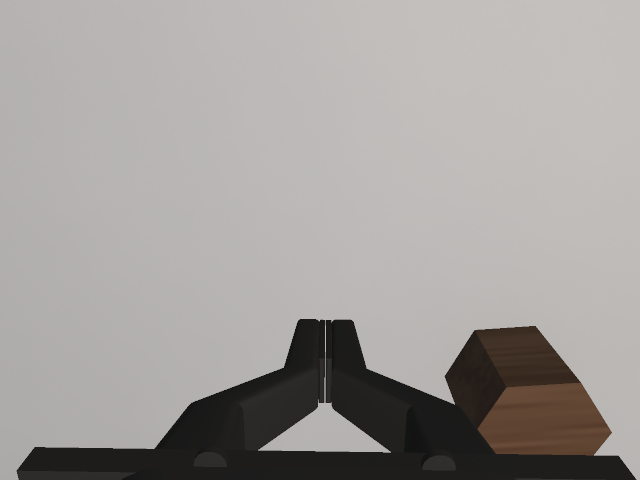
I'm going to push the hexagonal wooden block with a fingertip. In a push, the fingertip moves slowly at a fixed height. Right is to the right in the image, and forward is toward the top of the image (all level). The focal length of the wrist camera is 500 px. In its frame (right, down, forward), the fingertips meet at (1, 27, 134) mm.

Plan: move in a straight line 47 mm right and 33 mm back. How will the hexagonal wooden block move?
It slides, and turns counterclockwise by about 35° (seen from above).

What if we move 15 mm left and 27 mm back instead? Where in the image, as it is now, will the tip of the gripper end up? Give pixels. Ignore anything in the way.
(271, 421)

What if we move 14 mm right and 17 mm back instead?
(375, 394)
